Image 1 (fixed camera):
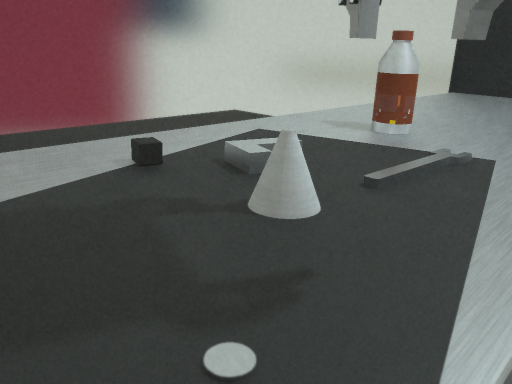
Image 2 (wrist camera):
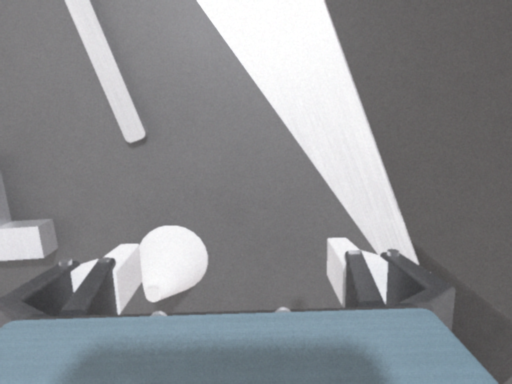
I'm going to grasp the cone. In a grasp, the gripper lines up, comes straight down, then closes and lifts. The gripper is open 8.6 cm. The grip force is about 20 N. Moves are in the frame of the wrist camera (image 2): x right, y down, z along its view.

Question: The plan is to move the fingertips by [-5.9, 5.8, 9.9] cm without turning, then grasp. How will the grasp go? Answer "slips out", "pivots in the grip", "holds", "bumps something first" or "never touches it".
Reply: never touches it

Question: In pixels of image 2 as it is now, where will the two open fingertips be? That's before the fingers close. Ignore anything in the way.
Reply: [103, 316] and [220, 312]
